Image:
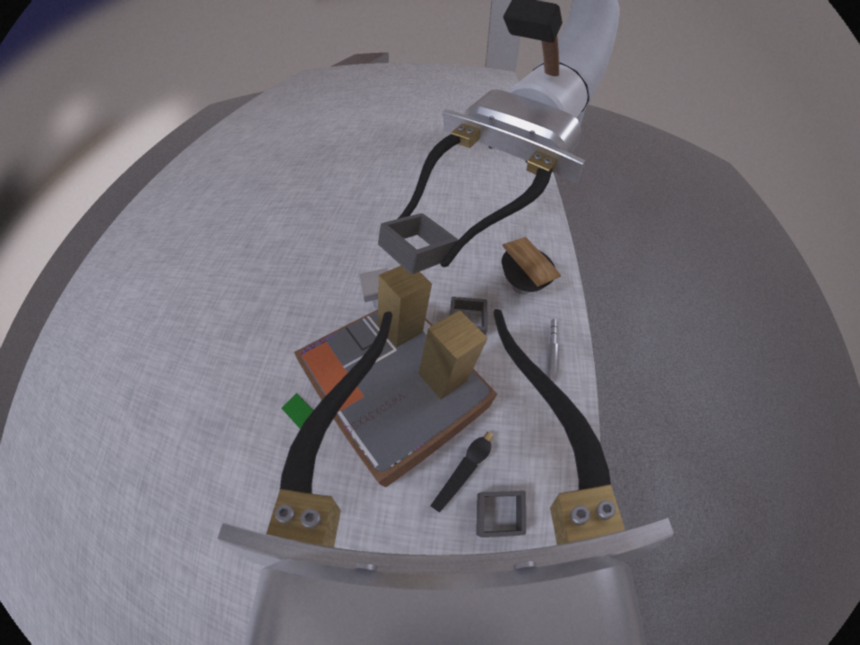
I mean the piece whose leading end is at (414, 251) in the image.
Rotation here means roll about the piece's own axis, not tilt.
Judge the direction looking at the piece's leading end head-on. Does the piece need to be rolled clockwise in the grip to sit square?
yes

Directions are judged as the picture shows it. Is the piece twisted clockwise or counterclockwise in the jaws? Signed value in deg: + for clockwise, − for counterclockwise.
13

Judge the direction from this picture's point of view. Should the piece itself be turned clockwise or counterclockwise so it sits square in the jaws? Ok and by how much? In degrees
counterclockwise, 13°
